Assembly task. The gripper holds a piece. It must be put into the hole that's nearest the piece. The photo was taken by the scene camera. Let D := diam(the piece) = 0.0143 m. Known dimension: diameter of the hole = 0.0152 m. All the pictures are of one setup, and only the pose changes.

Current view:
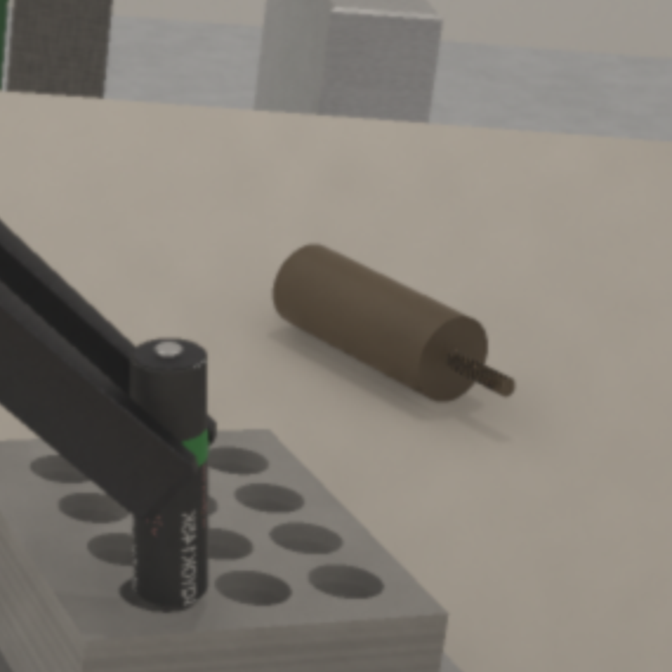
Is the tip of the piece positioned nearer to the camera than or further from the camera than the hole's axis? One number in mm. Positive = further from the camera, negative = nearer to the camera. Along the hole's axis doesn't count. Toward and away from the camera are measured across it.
-1

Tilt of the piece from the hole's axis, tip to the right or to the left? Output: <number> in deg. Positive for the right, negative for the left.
6

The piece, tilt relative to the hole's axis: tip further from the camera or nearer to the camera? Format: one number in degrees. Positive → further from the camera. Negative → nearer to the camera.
6

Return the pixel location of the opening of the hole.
(158, 594)

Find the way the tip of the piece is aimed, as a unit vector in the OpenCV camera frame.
[0.03, 0.91, 0.42]

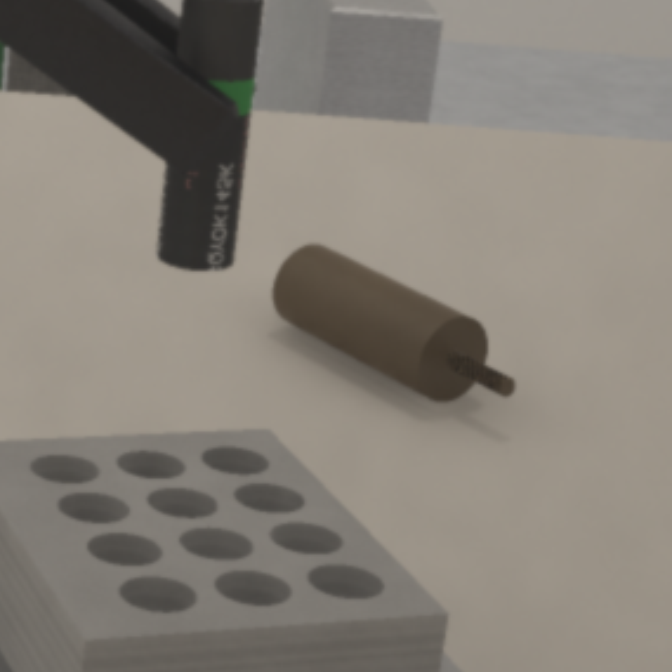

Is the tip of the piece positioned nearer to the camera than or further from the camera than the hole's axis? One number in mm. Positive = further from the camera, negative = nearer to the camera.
0

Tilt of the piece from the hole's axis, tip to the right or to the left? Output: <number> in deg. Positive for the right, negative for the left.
0

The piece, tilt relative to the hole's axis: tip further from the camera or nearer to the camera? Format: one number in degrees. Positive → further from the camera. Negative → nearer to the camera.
0

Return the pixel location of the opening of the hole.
(158, 594)

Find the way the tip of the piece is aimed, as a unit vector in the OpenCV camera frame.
[-0.08, 0.94, 0.33]

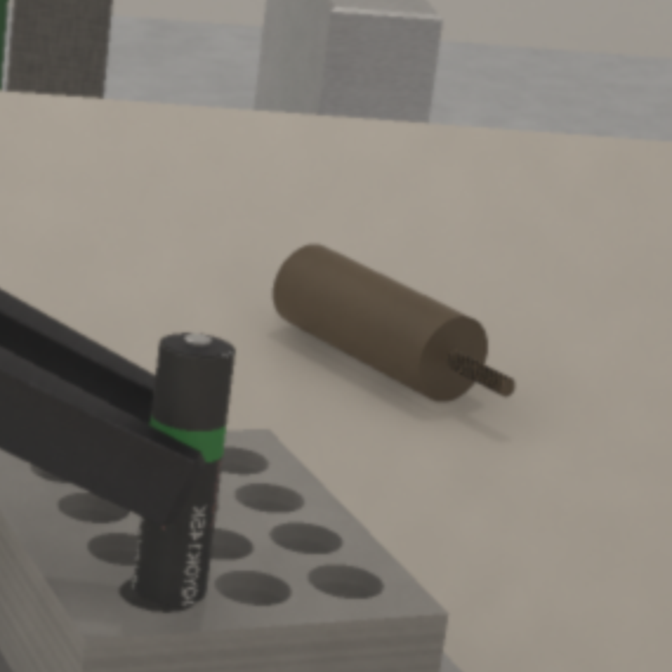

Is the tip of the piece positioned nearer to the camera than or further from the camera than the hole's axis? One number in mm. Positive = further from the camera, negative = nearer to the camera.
0

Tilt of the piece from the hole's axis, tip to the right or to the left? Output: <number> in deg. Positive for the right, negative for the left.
0

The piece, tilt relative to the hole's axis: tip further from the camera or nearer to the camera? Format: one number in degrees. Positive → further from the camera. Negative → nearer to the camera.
-2

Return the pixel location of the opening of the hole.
(158, 594)

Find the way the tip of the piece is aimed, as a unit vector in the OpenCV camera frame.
[-0.09, 0.95, 0.30]
